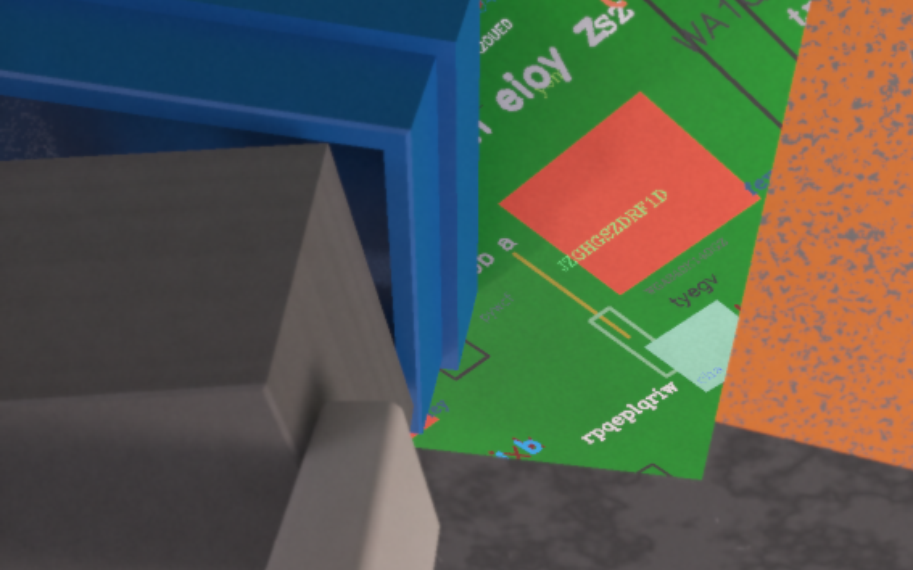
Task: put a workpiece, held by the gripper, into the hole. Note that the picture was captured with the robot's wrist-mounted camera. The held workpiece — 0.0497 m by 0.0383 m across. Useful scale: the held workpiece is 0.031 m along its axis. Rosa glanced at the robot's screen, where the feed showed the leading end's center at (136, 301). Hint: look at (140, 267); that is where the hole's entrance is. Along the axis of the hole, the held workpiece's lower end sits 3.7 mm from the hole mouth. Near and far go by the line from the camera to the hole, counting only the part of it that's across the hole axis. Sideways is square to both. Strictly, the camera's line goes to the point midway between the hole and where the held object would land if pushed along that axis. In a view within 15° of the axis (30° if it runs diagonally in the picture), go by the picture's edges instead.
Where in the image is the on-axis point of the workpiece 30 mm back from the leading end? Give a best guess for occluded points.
(48, 536)
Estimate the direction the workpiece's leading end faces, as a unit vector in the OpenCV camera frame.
[-0.09, -0.73, 0.68]
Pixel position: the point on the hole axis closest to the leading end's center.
(127, 291)
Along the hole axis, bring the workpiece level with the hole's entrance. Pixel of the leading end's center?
(149, 277)
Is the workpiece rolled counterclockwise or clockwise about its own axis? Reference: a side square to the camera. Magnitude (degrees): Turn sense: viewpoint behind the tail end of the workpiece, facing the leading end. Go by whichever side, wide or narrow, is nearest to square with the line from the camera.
counterclockwise, 33°
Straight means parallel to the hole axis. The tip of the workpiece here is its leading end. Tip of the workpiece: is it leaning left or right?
Left.
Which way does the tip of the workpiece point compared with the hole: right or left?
Left
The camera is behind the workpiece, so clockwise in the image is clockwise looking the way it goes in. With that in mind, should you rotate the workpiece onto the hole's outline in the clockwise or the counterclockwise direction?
Rotate it in the clockwise direction.
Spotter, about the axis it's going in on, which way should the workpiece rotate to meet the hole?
Clockwise
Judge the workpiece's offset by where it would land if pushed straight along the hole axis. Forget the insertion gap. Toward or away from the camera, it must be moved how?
Toward the camera
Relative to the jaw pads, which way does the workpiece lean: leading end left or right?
left
